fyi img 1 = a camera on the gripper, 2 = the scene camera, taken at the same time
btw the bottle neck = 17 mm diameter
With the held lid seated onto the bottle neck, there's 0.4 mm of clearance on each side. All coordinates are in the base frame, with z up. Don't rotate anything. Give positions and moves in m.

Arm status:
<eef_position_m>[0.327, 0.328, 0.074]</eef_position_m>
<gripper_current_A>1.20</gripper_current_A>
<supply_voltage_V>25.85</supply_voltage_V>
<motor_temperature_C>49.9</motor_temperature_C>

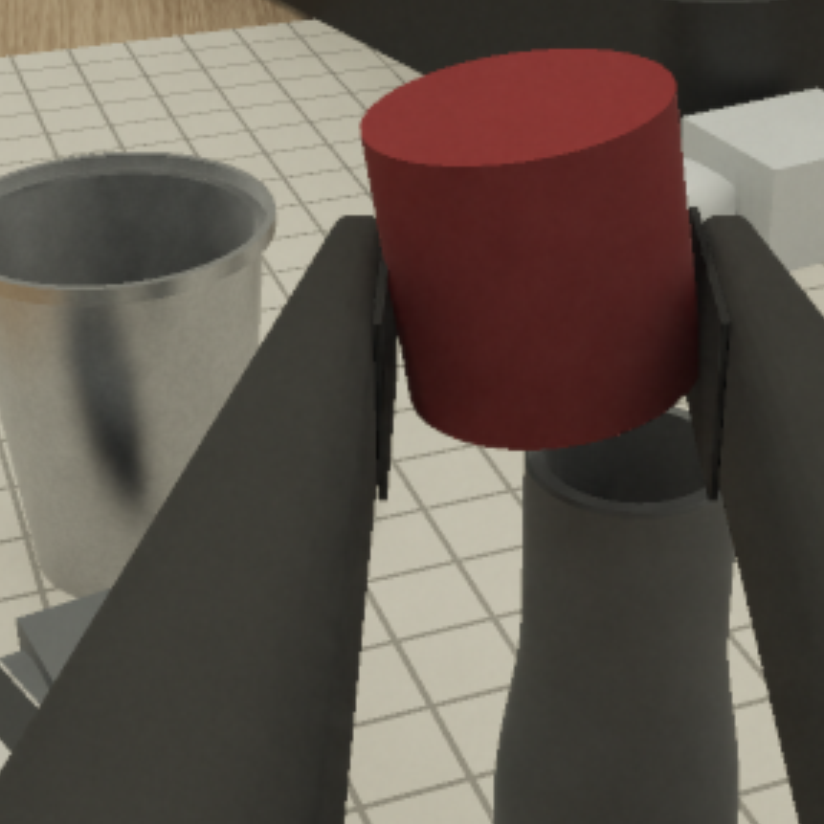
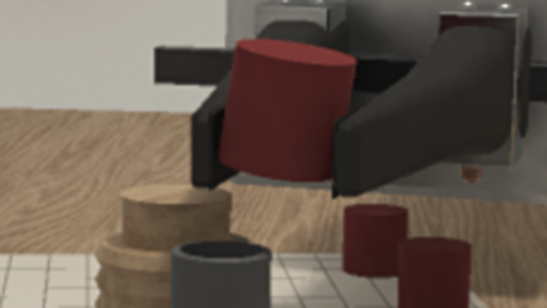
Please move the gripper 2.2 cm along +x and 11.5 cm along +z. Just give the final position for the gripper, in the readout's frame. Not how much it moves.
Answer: [0.349, 0.328, 0.189]
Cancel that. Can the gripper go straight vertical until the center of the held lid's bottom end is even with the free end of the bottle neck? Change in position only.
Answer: [0.000, 0.000, -0.013]
